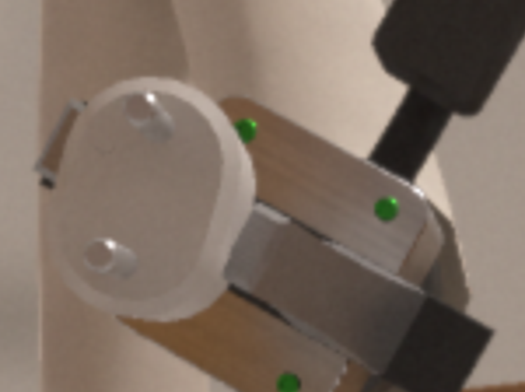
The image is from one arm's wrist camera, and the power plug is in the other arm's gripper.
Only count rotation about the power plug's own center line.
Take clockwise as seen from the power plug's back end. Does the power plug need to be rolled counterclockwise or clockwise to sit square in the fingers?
counterclockwise
